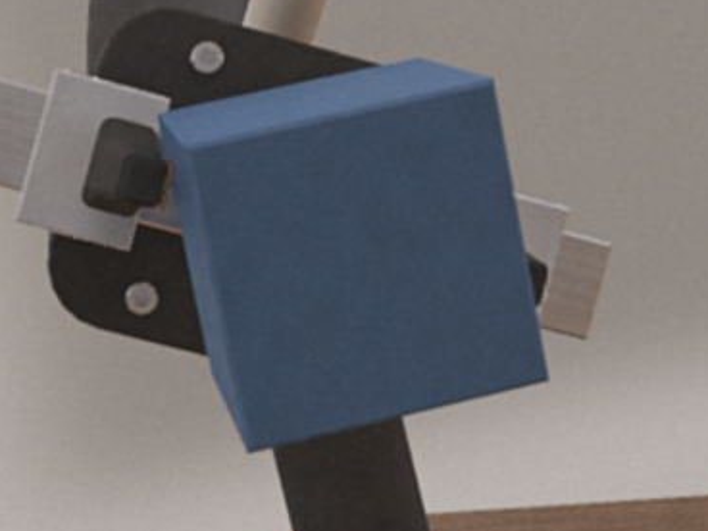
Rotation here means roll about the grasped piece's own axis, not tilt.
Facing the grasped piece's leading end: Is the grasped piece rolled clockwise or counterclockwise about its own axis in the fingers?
counterclockwise
